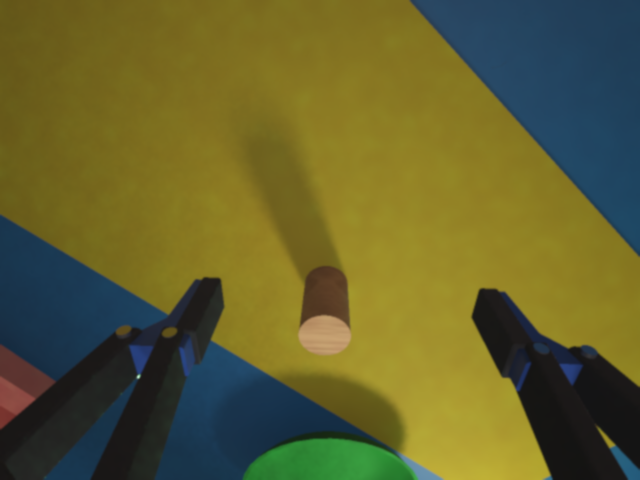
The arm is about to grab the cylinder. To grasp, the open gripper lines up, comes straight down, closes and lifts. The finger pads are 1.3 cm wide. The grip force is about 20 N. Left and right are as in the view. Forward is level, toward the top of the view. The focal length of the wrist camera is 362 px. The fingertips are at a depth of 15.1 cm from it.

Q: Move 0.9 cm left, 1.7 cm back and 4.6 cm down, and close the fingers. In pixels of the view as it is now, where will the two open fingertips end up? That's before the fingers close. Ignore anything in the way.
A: (233, 268) and (424, 275)

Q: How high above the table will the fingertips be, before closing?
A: 2.4 cm

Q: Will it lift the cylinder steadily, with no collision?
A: No.
